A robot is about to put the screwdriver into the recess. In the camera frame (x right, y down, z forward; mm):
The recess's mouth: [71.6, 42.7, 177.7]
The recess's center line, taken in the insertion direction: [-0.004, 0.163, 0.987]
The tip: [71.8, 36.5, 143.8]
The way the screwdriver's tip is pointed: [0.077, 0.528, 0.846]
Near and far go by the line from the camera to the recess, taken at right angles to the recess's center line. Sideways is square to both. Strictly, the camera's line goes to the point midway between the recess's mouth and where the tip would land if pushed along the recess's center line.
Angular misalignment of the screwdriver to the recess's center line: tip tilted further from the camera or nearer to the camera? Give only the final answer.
Further

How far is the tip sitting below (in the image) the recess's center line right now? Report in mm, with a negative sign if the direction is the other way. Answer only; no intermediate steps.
-0.6

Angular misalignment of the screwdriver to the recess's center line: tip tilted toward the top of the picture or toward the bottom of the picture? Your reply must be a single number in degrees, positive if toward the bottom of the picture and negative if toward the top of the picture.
+21
